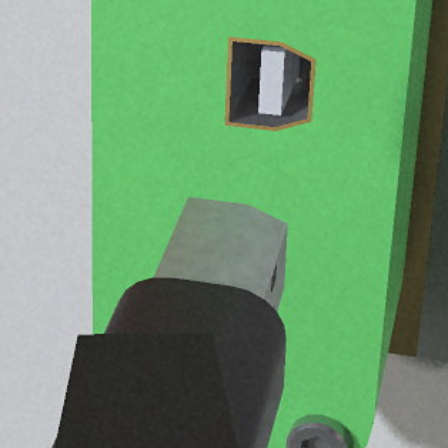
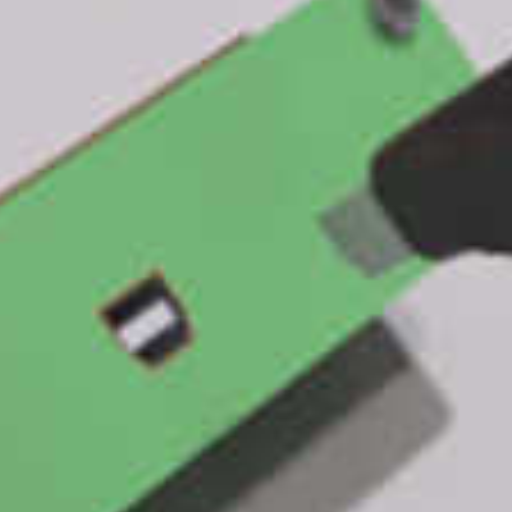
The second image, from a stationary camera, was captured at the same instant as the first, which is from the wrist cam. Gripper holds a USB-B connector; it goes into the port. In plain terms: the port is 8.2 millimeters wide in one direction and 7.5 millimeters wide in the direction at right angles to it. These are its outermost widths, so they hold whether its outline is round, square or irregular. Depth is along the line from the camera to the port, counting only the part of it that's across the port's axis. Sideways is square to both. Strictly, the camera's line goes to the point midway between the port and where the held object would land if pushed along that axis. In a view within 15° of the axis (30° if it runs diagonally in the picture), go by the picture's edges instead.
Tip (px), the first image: [237, 247]
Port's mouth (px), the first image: [269, 86]
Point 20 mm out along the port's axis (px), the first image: [227, 172]
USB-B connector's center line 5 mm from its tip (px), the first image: [223, 286]
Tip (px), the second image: [368, 230]
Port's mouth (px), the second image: [150, 323]
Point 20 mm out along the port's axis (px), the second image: [250, 257]
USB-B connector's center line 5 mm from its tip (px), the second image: [394, 214]
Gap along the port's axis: 0.0352 m
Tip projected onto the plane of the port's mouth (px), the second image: [181, 347]
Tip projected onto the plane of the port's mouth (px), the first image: [309, 77]
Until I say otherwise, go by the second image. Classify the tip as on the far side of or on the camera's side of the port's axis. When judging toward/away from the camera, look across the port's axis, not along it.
Far side
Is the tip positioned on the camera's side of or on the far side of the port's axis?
Far side
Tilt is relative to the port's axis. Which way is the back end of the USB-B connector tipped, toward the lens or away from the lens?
Toward the lens
